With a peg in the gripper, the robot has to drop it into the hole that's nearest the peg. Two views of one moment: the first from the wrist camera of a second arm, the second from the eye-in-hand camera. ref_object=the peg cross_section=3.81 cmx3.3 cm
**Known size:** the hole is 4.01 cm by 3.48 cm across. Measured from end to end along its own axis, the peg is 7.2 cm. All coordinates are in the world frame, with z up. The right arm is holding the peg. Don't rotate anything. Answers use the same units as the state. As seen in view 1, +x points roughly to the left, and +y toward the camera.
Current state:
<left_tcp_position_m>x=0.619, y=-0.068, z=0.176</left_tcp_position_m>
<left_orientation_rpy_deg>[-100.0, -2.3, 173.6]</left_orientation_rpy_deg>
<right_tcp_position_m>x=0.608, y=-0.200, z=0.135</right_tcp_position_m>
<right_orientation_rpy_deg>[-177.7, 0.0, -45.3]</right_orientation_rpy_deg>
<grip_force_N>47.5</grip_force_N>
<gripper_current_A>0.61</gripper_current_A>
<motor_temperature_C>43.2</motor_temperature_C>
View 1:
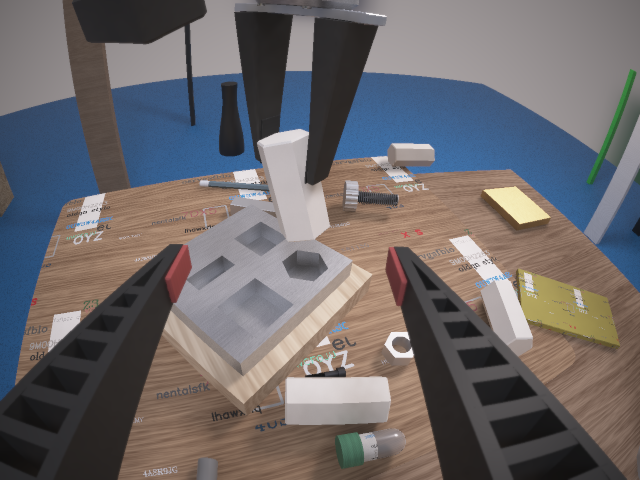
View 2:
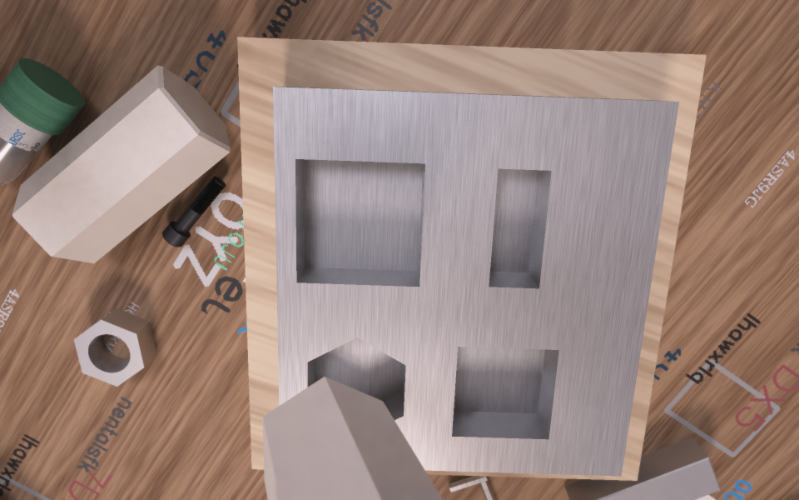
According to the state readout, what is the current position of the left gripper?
x=0.619, y=-0.068, z=0.176

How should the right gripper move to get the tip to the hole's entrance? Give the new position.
x=0.604, y=-0.212, z=0.087
